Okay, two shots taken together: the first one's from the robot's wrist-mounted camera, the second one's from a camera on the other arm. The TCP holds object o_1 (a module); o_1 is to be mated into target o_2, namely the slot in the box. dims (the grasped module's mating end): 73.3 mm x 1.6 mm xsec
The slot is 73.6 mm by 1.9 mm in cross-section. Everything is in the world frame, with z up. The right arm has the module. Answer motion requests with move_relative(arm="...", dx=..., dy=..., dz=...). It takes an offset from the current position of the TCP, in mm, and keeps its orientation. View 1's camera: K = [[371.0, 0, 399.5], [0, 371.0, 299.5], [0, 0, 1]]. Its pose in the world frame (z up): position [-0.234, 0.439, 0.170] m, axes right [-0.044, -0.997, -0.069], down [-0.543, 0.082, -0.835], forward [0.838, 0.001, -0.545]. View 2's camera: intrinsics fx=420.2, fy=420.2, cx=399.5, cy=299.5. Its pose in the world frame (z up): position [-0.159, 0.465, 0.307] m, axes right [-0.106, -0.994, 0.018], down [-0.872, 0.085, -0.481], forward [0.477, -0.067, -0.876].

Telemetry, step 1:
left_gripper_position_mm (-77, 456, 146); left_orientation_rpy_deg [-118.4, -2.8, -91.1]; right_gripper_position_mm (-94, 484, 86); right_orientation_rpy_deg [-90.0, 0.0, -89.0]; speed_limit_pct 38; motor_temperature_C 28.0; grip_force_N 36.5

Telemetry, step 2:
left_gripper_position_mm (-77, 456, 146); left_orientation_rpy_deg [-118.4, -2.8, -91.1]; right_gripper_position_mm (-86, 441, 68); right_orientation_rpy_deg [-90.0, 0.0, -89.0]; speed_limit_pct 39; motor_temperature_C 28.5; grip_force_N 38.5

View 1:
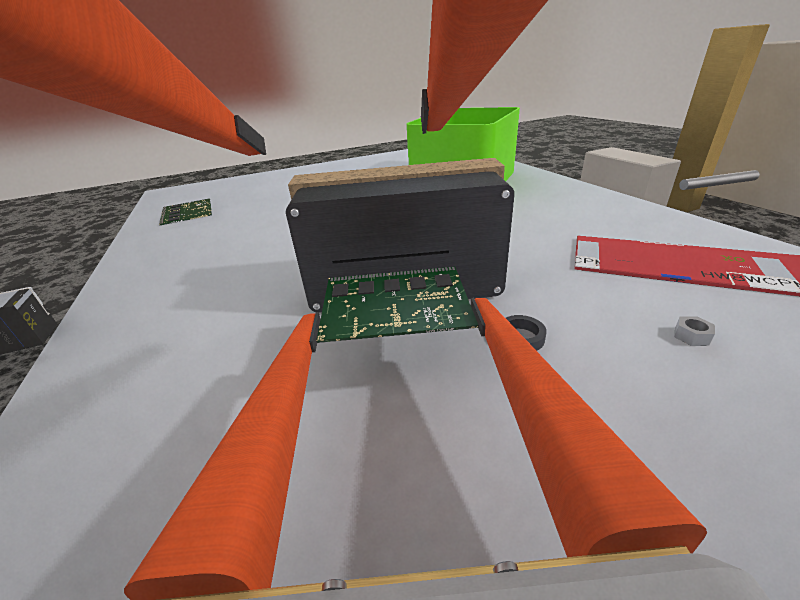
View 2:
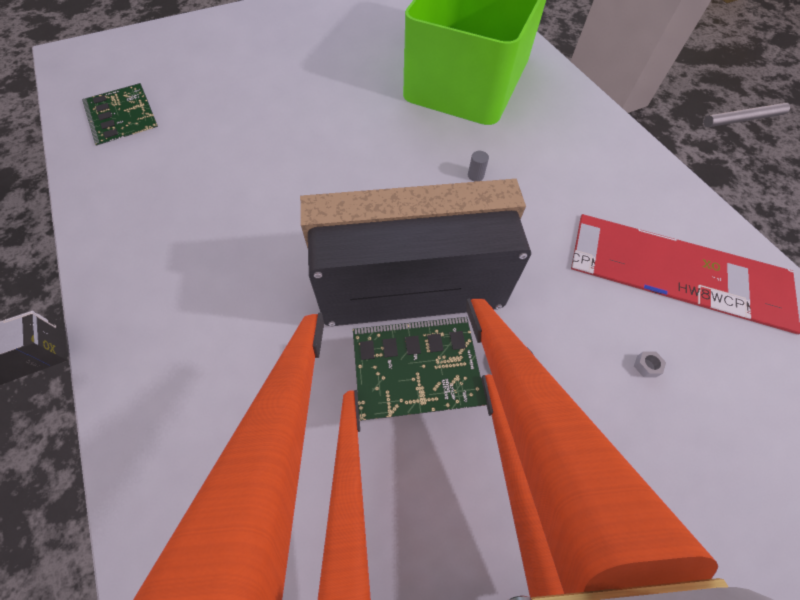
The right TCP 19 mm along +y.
move_relative(arm="right", dx=0, dy=19, dz=0)
